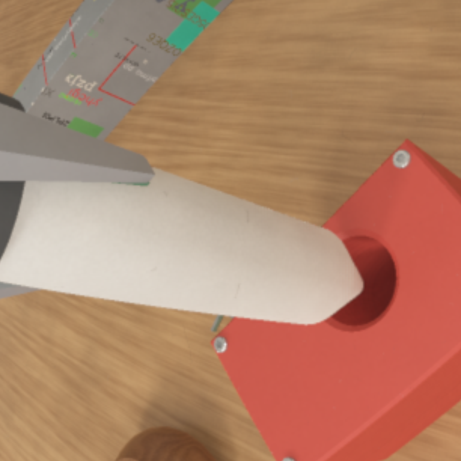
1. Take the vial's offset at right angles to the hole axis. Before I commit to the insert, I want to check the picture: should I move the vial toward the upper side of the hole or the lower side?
Move it toward the upper side in the picture.
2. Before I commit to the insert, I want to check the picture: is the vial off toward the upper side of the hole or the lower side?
It's off toward the lower side in the picture.
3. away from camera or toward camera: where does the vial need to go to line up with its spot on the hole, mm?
away from camera, 1.9 mm
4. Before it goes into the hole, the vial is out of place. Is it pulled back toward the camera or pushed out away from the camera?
Pulled back
